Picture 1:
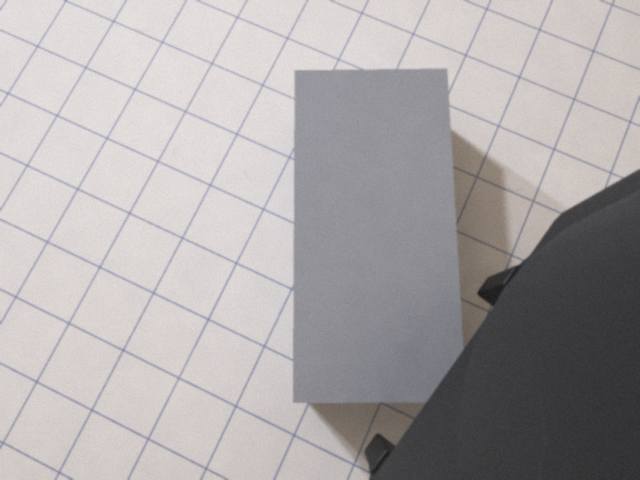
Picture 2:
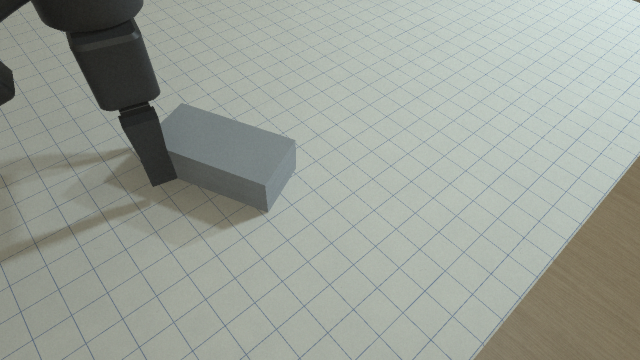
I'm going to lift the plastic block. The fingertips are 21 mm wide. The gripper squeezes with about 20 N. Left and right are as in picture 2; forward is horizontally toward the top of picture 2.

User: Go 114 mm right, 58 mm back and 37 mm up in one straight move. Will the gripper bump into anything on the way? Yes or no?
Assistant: Yes
